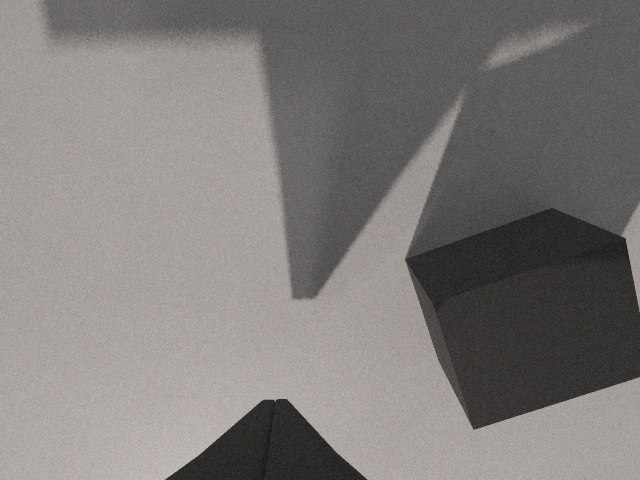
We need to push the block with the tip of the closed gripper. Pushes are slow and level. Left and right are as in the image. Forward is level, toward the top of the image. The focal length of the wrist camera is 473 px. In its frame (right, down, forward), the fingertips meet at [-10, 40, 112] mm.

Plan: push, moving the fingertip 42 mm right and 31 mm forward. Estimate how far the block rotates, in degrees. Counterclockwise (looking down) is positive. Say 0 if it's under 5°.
-27
